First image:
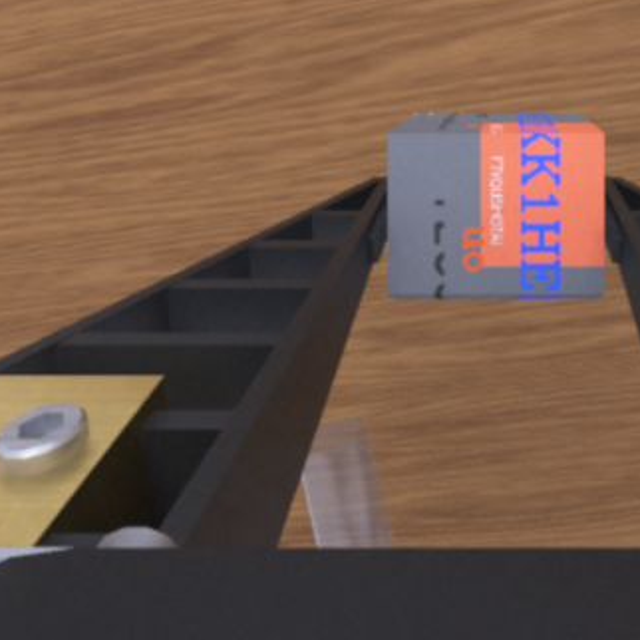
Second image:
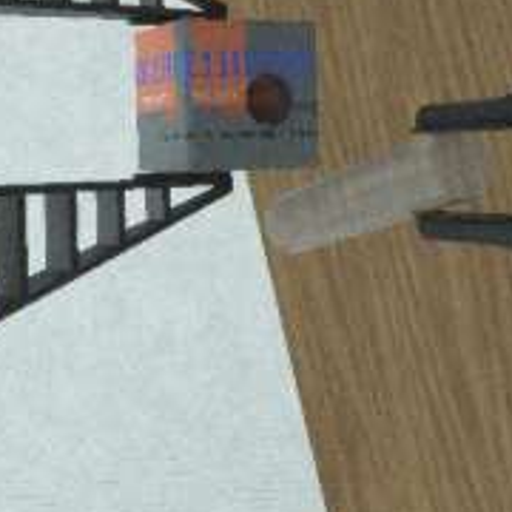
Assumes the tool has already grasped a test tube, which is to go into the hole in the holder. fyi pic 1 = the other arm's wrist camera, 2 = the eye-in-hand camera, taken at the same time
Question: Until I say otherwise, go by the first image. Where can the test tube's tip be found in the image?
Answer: (330, 434)
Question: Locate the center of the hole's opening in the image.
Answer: (490, 262)
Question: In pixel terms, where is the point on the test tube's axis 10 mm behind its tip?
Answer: (344, 495)
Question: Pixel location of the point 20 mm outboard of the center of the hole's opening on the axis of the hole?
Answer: (490, 373)
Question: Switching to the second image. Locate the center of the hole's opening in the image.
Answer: (269, 99)
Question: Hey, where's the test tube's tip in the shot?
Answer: (287, 224)
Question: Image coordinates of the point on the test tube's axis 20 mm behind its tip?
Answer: (347, 203)
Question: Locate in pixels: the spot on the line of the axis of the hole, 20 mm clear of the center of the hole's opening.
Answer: (323, 93)
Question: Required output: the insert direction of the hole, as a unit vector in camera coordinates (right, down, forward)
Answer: [-0.34, 0.03, 0.94]
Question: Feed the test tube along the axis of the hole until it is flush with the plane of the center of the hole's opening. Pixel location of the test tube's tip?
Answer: (223, 219)
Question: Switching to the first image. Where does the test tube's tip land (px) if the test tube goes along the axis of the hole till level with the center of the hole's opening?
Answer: (330, 285)
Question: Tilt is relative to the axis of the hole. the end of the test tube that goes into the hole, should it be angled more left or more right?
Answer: right
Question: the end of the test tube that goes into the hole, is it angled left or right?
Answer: left
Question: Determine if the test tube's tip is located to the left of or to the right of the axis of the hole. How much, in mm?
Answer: 27.0 mm left
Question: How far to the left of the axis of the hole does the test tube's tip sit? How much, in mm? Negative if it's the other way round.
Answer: 27.0
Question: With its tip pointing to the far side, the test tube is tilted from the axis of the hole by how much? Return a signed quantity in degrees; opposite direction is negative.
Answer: 2
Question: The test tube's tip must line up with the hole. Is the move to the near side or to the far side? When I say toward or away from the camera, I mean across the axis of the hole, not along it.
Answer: far side
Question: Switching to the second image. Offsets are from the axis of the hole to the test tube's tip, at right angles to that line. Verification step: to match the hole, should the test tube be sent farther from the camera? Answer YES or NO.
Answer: YES
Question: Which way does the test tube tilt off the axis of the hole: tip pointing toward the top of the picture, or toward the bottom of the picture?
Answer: down
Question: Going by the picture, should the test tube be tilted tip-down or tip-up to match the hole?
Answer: tip-up
